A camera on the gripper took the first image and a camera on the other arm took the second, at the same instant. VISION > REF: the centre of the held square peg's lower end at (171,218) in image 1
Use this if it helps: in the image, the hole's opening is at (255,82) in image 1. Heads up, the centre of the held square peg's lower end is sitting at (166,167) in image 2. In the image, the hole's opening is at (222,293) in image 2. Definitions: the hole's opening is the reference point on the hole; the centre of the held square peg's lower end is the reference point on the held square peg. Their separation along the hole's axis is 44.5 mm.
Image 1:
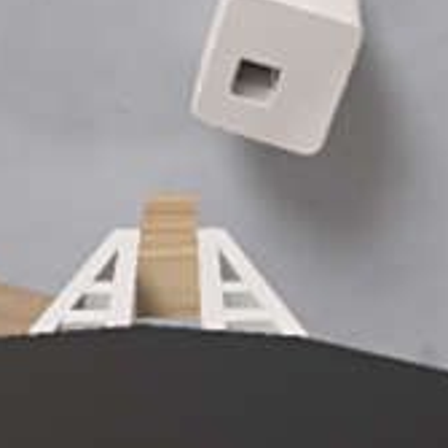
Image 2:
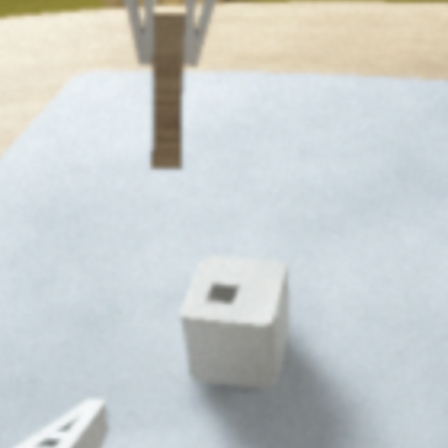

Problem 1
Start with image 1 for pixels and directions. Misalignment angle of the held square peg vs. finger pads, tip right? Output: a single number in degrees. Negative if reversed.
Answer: 0
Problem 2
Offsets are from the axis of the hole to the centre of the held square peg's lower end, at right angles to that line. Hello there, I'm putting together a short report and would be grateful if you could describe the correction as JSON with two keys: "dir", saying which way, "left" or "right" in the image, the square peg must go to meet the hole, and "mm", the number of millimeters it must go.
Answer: {"dir": "right", "mm": 10.8}
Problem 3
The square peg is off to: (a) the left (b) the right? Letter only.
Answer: a
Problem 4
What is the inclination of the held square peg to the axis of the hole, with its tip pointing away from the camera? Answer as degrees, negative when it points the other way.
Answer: 21
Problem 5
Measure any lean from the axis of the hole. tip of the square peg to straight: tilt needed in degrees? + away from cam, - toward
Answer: -21°
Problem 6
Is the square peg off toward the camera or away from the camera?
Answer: away from the camera
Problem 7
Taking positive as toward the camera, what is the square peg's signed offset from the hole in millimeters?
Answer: -4.2 mm
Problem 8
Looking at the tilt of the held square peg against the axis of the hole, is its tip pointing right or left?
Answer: left
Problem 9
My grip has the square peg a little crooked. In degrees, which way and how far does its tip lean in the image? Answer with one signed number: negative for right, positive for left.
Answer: 3°
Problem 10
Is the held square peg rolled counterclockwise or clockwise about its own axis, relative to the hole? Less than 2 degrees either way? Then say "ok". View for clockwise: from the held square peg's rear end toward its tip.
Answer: counterclockwise
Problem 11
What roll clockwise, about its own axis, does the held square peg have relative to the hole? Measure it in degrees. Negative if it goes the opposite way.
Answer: -18
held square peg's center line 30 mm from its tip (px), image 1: (168,268)
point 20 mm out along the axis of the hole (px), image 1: (250,132)
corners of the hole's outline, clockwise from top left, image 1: (241,58), (281,70), (269,106), (228,94)
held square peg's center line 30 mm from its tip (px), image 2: (168,47)
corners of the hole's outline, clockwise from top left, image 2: (212,283), (239,286), (233,303), (205,301)
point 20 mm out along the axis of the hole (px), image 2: (217,236)
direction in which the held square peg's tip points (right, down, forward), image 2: [-0.04, 0.97, 0.26]
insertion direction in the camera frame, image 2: [0.02, 0.81, 0.59]
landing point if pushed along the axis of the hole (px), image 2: (184,303)
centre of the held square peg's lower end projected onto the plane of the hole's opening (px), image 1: (197,93)
